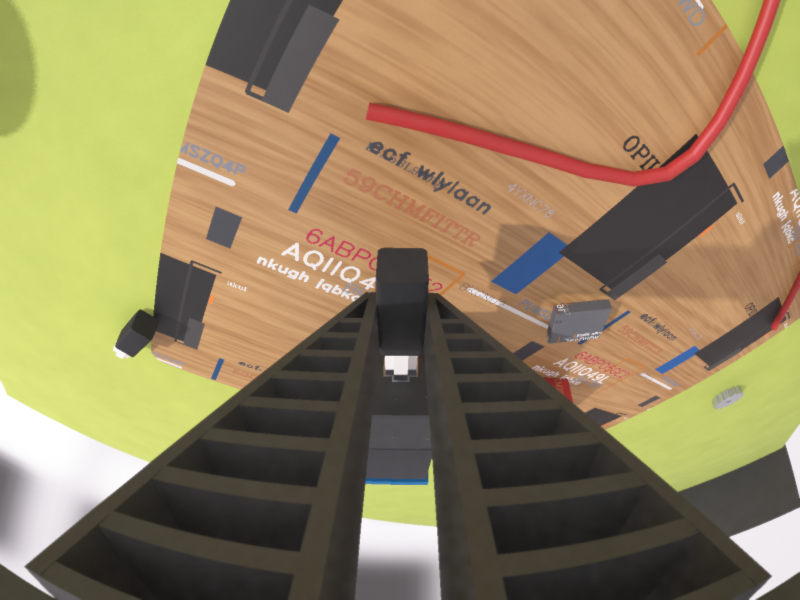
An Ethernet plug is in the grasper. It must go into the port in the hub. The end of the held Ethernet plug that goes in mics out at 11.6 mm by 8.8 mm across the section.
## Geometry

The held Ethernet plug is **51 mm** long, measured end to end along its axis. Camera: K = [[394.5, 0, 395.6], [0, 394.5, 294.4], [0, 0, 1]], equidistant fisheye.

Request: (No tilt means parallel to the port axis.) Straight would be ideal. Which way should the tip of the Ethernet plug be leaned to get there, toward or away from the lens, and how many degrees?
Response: Away from the lens, 2°
